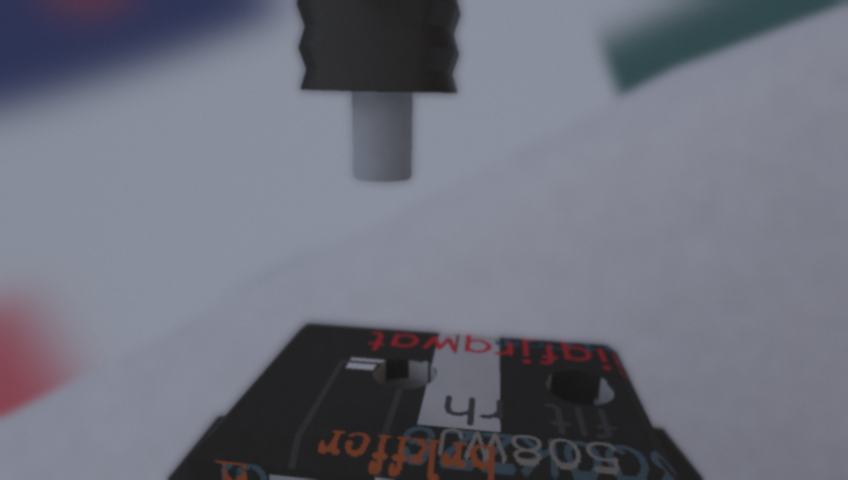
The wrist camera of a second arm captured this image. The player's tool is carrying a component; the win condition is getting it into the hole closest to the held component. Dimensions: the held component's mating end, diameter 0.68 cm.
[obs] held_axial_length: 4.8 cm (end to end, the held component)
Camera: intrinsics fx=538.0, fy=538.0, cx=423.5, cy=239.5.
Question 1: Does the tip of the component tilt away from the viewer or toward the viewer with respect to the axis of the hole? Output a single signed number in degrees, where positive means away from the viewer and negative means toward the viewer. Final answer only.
0
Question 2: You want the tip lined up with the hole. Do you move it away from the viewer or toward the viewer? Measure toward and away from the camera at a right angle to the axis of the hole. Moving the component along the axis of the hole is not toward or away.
toward
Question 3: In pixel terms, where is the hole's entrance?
(404, 372)
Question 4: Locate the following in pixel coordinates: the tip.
(382, 178)
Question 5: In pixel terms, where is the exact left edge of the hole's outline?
(372, 372)
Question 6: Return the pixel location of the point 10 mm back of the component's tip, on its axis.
(382, 87)
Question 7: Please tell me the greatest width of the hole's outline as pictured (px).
64
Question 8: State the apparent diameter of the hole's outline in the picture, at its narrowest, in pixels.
32
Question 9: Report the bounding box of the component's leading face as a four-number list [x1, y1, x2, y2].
[352, 174, 412, 182]
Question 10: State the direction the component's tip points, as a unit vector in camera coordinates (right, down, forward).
[-0.02, 0.97, 0.26]
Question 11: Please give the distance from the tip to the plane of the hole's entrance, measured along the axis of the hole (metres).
0.0229
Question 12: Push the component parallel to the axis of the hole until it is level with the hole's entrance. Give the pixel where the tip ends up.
(382, 361)
